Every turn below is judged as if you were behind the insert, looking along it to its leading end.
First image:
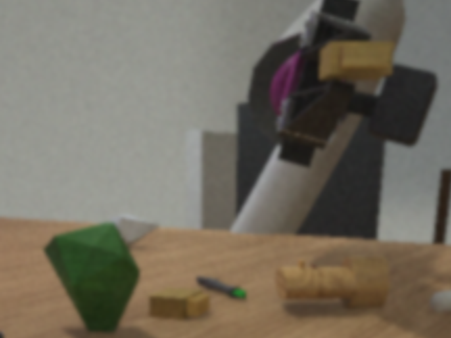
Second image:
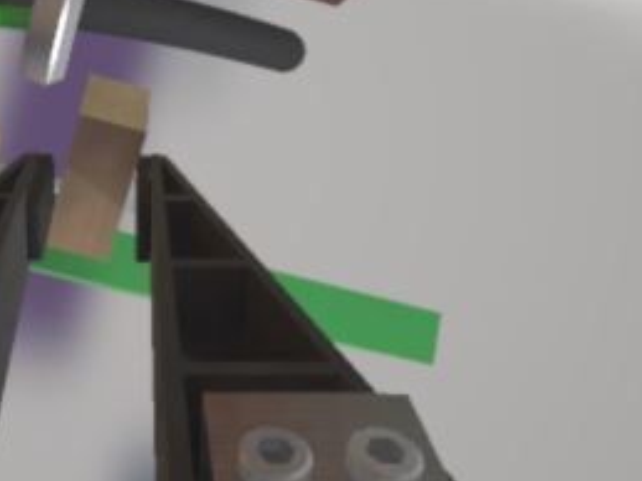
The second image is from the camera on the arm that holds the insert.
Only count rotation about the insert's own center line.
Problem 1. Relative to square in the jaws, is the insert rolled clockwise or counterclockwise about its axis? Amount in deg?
15° clockwise
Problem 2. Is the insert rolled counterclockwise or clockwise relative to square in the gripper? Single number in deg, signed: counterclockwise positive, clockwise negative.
-15
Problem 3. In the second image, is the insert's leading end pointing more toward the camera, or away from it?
away
